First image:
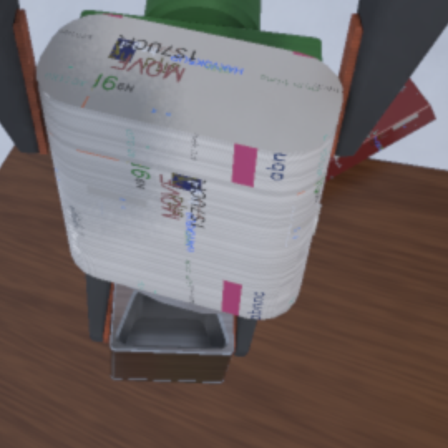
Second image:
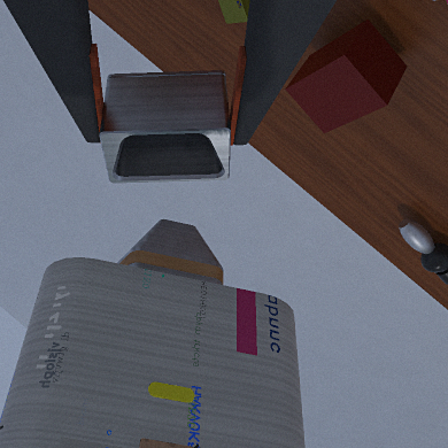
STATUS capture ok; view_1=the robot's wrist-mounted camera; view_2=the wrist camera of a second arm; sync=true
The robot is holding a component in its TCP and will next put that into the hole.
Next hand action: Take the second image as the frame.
Tilt the component's rear end 5° right and 3° to the far side, pivoting on its tip. Turn it 16° counterclockwise, as seen from its rear end. Shift the component 2 mm left and 4 mm to the near side. Then push it straight in.
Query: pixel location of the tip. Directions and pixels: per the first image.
x=186, y=296
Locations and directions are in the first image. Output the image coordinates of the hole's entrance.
x=173, y=315
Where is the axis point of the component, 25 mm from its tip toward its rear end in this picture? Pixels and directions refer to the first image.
x=186, y=244
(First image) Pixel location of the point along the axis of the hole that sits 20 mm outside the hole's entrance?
x=177, y=285
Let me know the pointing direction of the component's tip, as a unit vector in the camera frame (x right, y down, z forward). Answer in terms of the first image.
[-0.02, 0.65, 0.76]
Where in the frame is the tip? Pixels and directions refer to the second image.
x=175, y=230
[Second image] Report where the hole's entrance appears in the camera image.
x=166, y=158
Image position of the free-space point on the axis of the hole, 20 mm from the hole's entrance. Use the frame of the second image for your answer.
x=165, y=216
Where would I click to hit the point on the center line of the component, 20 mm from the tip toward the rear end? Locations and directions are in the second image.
x=168, y=300
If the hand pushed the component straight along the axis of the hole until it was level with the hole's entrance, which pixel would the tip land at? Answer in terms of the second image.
x=175, y=166
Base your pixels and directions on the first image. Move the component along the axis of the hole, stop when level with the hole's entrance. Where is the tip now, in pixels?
x=180, y=328
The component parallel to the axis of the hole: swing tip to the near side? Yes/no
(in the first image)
No
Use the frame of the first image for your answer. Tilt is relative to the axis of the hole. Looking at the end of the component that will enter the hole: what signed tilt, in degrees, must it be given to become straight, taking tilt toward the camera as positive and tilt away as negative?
-3°
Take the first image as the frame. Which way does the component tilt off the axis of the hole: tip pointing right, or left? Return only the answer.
Right
